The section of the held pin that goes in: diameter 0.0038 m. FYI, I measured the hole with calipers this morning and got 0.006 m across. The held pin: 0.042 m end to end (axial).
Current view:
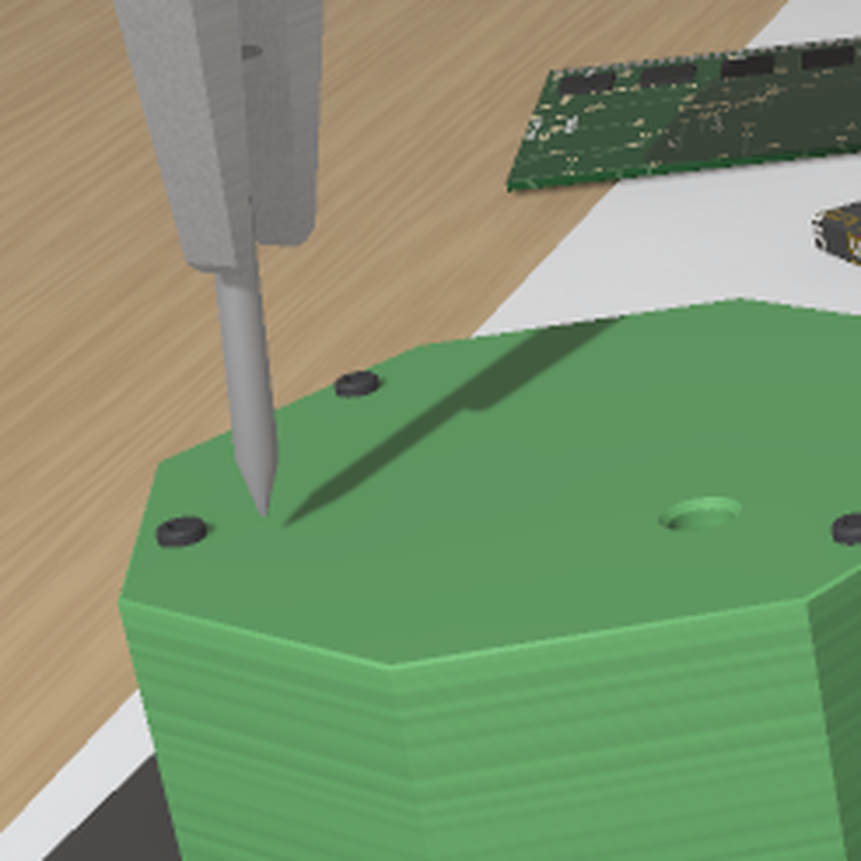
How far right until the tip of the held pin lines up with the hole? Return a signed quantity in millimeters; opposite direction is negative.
37.3

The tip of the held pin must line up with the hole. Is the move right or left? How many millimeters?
37.3 mm right

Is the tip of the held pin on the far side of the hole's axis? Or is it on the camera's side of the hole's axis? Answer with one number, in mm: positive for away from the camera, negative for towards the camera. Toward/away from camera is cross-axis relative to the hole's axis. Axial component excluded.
13.6

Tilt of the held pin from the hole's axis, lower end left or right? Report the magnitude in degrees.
5.9° left

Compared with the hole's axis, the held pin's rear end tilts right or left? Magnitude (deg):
5.9° right
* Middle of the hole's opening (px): (700, 513)
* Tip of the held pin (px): (263, 516)
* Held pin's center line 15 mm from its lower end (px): (246, 357)
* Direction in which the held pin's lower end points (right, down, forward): [-0.01, 0.93, 0.37]
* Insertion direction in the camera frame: [0.08, 0.91, 0.40]
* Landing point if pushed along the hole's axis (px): (268, 538)
